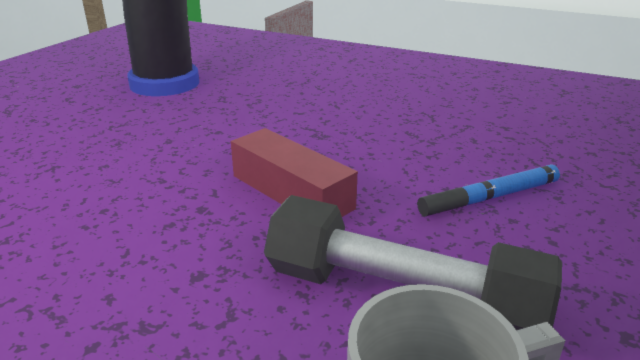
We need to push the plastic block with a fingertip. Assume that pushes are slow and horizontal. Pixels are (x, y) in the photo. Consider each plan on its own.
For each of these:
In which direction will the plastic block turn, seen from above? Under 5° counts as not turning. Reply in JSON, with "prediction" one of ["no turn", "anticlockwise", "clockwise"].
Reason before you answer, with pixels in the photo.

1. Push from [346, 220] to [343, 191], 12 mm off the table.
Center of mass: [291, 173]
Looking along the push, its line passes 44 mm right of the center of mass.
Pushing on the right turns it counterclockwise.
Answer: {"prediction": "anticlockwise"}

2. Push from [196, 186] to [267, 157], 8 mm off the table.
Center of mass: [291, 173]
Looking along the push, its line passes 53 mm left of the center of mass.
Pushing on the left turns it clockwise.
Answer: {"prediction": "clockwise"}
